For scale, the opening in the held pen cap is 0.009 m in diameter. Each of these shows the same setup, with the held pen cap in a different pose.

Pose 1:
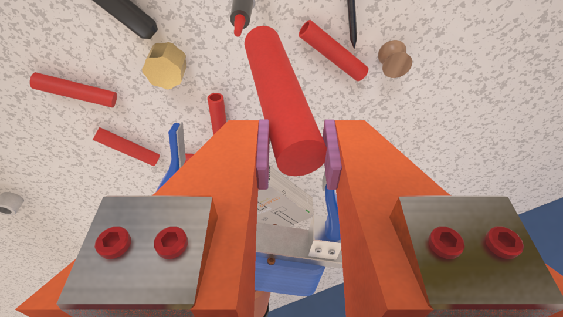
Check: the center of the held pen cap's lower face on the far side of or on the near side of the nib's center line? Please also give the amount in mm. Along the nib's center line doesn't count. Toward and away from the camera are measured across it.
near side, 2 mm
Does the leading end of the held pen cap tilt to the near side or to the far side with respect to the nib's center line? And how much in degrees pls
far side, 3°
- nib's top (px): [237, 33]
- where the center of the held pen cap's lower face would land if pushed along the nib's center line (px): [262, 33]

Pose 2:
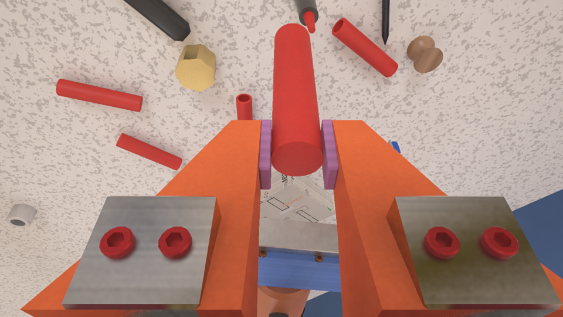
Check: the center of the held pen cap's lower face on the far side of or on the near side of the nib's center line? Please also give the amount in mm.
near side, 2 mm
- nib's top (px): [312, 30]
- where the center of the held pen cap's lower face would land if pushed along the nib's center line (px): [290, 30]

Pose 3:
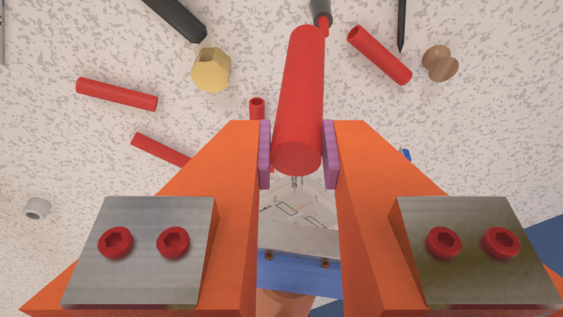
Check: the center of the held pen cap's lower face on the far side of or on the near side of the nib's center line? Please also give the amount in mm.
near side, 3 mm
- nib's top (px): [325, 34]
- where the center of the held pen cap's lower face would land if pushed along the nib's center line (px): [306, 31]

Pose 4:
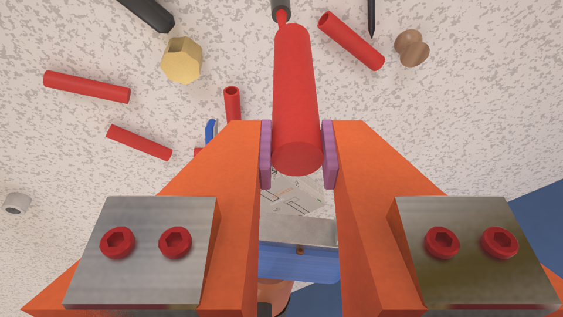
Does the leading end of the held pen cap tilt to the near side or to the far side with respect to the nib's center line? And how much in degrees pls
far side, 2°
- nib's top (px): [282, 29]
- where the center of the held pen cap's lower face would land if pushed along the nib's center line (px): [290, 28]

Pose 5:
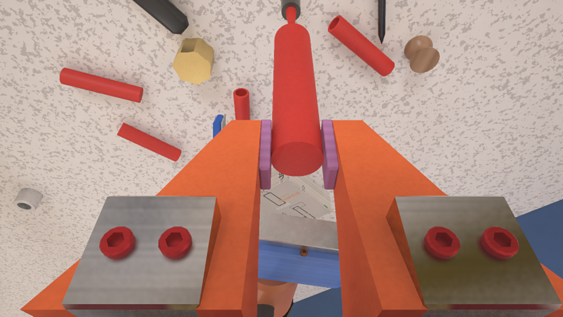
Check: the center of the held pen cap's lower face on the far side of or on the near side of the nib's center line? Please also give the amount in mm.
0 mm
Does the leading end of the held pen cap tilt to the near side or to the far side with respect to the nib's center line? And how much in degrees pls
0°
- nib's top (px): [291, 25]
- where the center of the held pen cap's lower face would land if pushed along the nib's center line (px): [291, 25]

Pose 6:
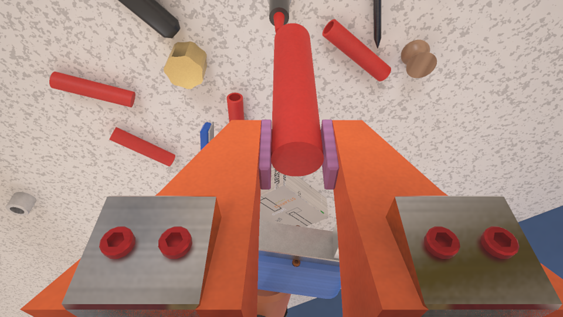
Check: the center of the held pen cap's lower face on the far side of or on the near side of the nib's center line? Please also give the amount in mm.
far side, 1 mm
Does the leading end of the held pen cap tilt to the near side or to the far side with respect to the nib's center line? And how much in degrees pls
0°
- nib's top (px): [278, 31]
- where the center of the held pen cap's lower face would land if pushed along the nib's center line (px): [292, 33]

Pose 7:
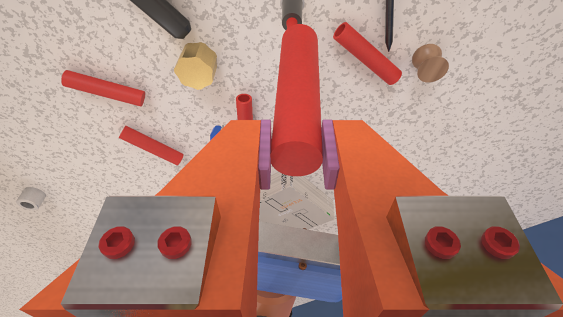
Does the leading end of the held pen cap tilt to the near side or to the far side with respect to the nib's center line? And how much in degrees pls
far side, 1°
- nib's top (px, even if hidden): [291, 37]
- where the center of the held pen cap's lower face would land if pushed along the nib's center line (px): [299, 37]

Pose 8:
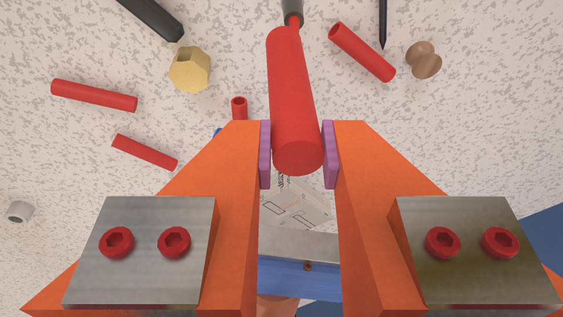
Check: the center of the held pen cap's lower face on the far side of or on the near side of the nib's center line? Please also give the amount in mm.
far side, 1 mm
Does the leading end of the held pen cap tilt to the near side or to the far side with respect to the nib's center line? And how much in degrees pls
far side, 1°
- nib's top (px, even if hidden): [295, 35]
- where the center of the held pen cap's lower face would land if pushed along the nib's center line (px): [283, 39]
